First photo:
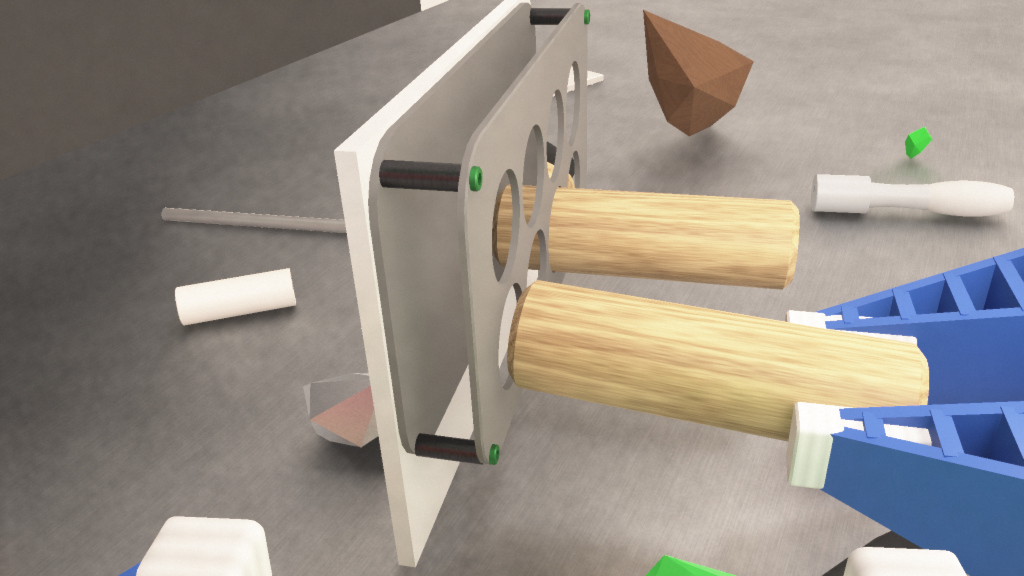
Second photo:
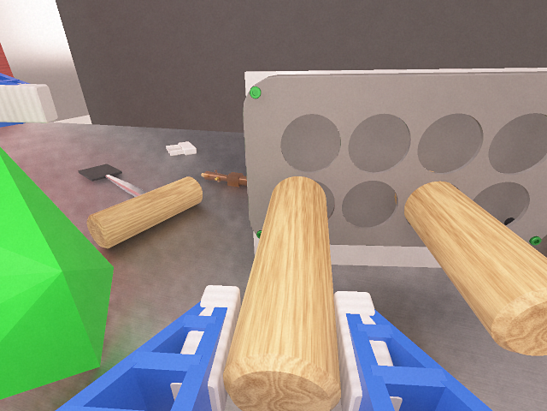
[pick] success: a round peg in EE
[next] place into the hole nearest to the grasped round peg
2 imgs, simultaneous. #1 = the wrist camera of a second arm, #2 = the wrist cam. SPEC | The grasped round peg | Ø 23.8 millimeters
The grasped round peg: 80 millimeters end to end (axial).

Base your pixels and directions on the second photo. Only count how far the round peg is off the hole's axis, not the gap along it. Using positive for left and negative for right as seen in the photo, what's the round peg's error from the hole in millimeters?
+3.9 mm
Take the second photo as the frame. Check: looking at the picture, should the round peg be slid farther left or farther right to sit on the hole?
Farther right
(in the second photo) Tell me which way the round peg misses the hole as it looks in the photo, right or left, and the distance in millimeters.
Left, 3.9 millimeters
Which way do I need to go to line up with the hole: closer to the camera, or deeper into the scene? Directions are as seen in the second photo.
Deeper into the scene.
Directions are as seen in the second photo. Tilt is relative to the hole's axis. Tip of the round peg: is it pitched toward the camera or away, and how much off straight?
Toward, 3°
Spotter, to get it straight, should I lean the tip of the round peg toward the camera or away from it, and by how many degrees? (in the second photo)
Away from the camera, 3°
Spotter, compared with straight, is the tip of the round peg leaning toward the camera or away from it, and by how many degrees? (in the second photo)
Toward the camera, 3°
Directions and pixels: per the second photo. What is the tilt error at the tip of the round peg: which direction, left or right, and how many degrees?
Right, 4°
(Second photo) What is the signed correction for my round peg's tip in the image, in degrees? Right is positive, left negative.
-4°
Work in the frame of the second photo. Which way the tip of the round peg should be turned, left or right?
It should be turned to the left.
